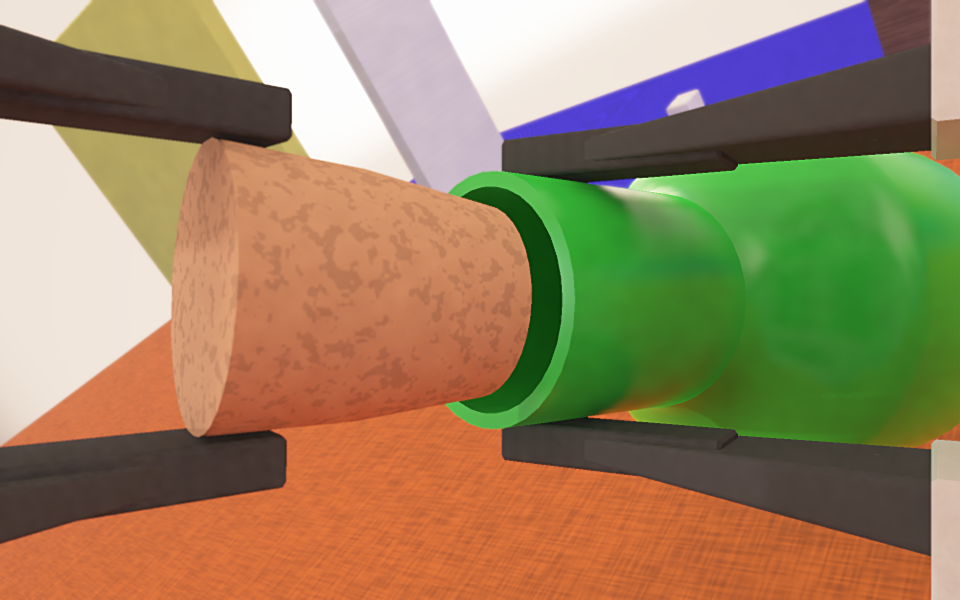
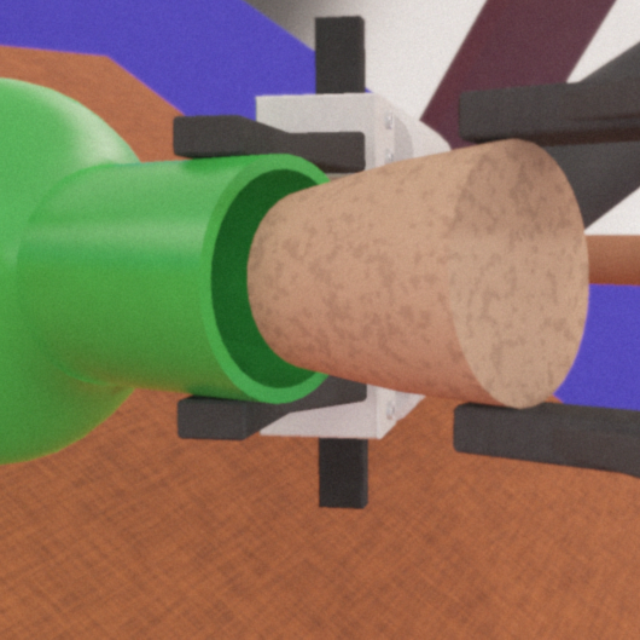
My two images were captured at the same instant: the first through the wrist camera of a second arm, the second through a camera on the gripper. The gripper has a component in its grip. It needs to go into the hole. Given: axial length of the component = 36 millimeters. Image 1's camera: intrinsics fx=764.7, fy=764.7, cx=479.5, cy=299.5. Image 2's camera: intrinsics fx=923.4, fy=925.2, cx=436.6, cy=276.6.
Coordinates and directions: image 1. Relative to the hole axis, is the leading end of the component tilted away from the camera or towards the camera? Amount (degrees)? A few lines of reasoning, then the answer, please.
If it were straight, the component would be seen about 52° from end-on
It's seen about 58° from end-on
Its rear end leans 58 - 52 = 6° away from the camera, so its leading end points towards the camera
=> 6° towards

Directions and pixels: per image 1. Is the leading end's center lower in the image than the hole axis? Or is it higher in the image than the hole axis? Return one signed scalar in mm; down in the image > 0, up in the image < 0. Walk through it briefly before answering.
Leading end at [475, 300], hole at [482, 300]
Gap along the axis ≈ 3.1 mm
Pushed straight in, it lands at [492, 300]
Its miss has a component of 1.0 px down in the image
Scale that way ≈ 7.08 px/mm
Offset = 1.0 / 7.08 = 0.1 mm
=> 0.1

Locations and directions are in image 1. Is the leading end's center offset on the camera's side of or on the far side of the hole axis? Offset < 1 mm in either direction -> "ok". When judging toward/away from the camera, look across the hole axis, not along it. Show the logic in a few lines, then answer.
Image 1: leading end at [475, 300], hole at [482, 300]
Image 2: leading end at [314, 279], hole at [288, 278]
Let g be the gap along the axis, d the offset away from image 1's camera, and s the offset downward in image 1
s ≈ 0.1 mm
In image 1 it looks 1.0 mm out along the axis: 0.78 g + 0.63 d = 1.0
In image 2 it looks 3.9 mm out along the axis: 0.77 g - 0.63 d + 0.03 s = 3.9
Solving: g = 3.2 mm, d = -2.3 mm
=> Camera's side

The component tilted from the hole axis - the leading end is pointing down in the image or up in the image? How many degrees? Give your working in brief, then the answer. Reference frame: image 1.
Leading end at [475, 300]
30 mm back along its center line: [257, 289]
If it were straight, that would be at [267, 301]
The difference has a component of 11.5 px up in the image
At about 8.7 px/mm, that's 11.5 / 8.7 = 1.3 mm
Its rear end leans asin(1.3 / 30) = 2° that way, so its leading end points down in the image
=> 2° down
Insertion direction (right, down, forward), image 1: [0.78, 0.00, 0.62]
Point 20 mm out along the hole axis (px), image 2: [403, 281]
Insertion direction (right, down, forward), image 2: [-0.87, -0.02, 0.50]
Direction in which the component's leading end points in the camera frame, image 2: [-0.80, 0.02, 0.60]
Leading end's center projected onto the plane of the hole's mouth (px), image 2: [298, 279]
